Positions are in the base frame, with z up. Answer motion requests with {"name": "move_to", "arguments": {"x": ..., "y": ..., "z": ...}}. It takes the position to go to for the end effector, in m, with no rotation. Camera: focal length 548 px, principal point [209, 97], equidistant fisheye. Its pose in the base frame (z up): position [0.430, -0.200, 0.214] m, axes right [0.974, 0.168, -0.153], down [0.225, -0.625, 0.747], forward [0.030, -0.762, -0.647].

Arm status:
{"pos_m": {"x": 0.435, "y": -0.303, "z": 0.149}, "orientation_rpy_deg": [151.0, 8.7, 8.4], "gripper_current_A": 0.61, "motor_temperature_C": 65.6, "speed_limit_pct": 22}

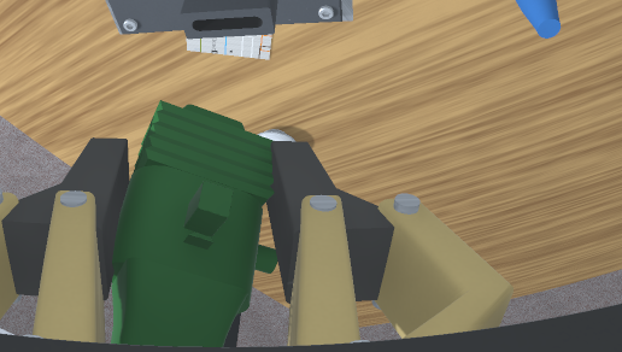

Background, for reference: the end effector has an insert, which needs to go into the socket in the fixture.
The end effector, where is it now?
{"x": 0.435, "y": -0.303, "z": 0.149}
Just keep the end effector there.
{"name": "move_to", "arguments": {"x": 0.435, "y": -0.303, "z": 0.149}}
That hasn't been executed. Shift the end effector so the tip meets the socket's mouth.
{"name": "move_to", "arguments": {"x": 0.433, "y": -0.297, "z": 0.123}}
